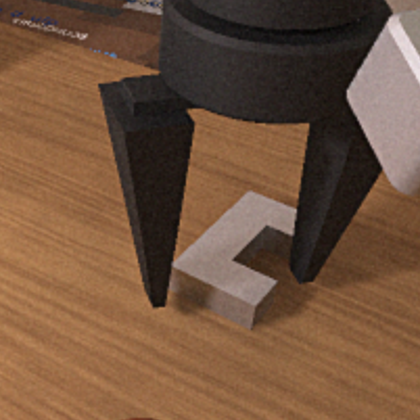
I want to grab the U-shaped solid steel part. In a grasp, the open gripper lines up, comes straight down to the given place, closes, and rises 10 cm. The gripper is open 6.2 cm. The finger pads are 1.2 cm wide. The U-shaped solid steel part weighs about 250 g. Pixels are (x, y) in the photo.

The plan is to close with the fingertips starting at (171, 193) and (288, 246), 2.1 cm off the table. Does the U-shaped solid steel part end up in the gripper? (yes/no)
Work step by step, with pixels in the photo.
Way in: clear.
Between the pads: nothing. They close 0.7 cm short of it.
Answer: no
